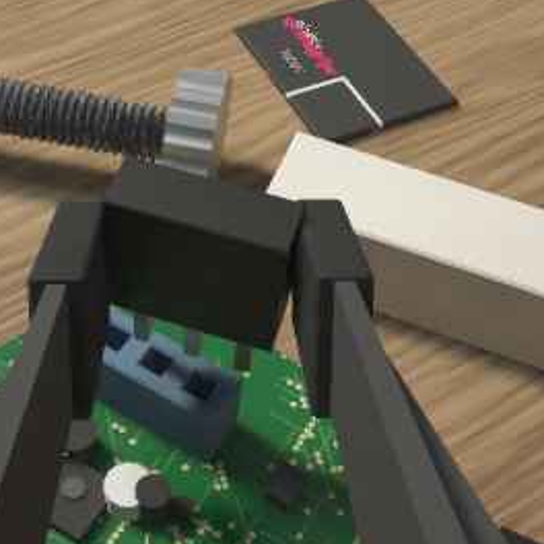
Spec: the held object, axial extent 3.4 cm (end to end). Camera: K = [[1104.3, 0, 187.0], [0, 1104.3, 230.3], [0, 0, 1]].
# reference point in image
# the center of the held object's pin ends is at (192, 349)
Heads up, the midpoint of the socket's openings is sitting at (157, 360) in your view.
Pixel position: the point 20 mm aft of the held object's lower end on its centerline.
(199, 269)

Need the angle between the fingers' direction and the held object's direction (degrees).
58

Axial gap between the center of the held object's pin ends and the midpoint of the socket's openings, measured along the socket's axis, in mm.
3.8 mm

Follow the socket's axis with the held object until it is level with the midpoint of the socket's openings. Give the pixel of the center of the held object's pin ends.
(191, 363)

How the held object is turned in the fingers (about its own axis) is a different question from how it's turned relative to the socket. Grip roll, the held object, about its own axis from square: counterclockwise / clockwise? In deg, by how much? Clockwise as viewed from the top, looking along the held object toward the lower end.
18° clockwise

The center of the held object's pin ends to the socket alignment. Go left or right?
left

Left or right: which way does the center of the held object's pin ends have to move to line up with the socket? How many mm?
5.3 mm left

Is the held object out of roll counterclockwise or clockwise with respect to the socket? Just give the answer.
counterclockwise

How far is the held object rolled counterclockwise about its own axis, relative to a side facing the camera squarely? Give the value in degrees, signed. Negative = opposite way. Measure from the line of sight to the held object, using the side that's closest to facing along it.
-14

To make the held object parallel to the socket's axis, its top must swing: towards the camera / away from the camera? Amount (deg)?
1° away

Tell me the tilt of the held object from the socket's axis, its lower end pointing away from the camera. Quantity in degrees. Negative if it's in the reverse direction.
1

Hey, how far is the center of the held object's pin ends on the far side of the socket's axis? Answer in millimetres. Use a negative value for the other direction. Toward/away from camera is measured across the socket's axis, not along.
-0.1
